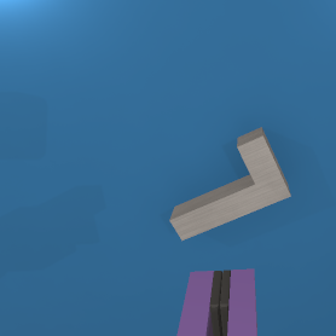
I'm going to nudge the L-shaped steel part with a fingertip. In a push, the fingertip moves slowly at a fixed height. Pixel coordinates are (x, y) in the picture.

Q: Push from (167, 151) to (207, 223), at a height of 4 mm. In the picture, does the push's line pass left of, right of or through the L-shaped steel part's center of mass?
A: Left of it

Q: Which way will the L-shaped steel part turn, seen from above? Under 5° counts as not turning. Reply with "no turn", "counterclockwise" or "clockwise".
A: counterclockwise
